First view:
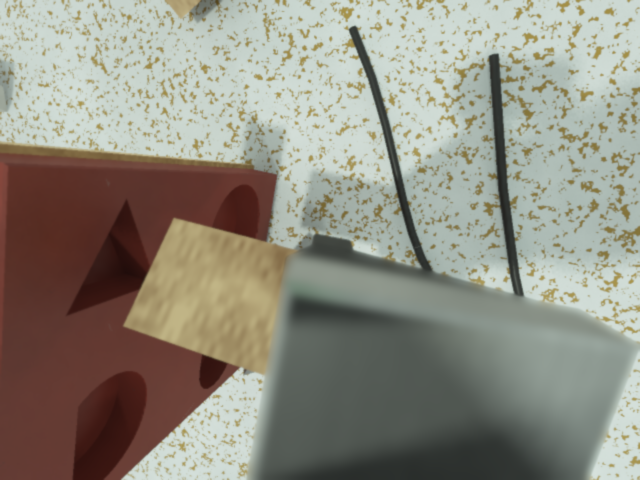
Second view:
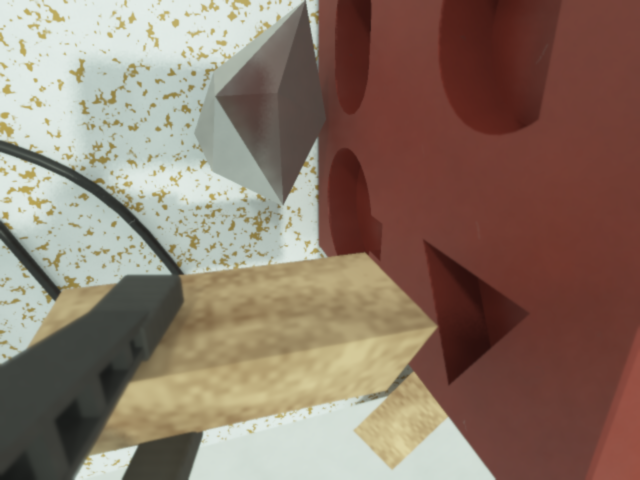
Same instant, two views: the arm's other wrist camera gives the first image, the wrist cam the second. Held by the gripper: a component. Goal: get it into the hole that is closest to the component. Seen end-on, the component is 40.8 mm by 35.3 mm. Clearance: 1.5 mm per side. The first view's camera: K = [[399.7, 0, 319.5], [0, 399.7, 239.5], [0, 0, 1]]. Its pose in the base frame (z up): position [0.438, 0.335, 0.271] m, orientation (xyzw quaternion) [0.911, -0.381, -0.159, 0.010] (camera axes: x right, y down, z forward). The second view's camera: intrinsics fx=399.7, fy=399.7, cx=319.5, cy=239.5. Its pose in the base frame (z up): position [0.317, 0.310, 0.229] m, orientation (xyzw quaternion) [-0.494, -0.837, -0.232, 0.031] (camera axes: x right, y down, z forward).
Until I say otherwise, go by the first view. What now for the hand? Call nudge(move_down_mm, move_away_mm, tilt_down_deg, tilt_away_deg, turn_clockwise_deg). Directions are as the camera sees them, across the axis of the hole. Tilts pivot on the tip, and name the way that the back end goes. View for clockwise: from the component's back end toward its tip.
nudge(0.3, -0.7, 0, 0, 0)
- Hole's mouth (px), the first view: (120, 265)
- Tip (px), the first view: (166, 278)
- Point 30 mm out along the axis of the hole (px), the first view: (186, 285)
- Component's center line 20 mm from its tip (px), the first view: (213, 293)
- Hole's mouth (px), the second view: (459, 311)
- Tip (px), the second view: (391, 321)
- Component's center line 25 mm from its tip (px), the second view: (302, 337)
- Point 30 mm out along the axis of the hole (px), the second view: (360, 328)
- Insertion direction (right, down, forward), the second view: [0.96, -0.11, 0.26]
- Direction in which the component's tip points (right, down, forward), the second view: [0.96, -0.11, 0.26]
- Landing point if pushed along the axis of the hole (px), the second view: (458, 310)
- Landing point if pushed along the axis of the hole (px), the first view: (121, 265)
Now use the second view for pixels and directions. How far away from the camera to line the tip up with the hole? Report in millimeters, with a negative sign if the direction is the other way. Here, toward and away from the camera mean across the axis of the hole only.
-0.6
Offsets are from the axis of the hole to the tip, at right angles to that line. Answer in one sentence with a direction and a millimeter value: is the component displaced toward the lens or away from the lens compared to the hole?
It is displaced 0.6 mm away from the lens.
